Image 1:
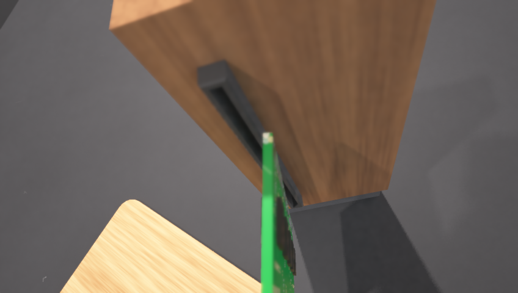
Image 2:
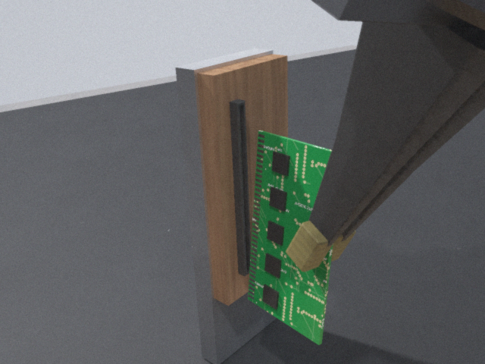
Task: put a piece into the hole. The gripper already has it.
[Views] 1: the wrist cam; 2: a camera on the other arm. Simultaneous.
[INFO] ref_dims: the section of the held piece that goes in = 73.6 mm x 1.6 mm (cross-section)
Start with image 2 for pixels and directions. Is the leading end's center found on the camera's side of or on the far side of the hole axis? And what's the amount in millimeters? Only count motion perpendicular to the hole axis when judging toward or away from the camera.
far side, 5.7 mm
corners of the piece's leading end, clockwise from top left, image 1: [264, 136], [273, 136], [292, 224], [287, 224]
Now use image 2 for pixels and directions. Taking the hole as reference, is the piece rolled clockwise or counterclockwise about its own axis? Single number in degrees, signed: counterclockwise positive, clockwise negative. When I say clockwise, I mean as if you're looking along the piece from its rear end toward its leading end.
-8
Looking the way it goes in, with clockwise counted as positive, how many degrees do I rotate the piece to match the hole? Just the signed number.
-8
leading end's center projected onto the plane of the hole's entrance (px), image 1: [281, 183]
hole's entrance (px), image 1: [272, 171]
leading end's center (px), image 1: [283, 196]
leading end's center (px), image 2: [253, 218]
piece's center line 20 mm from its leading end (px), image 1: [284, 273]
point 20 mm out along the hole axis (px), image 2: [285, 207]
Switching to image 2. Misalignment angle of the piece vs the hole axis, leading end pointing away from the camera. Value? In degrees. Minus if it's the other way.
+7
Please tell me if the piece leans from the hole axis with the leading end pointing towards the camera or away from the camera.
away
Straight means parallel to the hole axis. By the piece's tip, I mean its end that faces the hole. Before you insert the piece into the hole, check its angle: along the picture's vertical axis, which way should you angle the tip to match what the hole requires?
Down
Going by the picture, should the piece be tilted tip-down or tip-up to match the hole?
tip-down
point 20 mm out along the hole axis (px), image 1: [283, 251]
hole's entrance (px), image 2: [245, 194]
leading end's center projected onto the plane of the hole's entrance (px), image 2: [246, 216]
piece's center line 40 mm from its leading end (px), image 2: [329, 254]
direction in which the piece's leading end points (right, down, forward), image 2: [-0.64, -0.26, 0.72]
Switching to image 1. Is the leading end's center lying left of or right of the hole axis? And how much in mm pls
right, 1.9 mm
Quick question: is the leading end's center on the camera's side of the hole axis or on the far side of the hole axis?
far side
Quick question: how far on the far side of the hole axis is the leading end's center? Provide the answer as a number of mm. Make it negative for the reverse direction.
+9.8
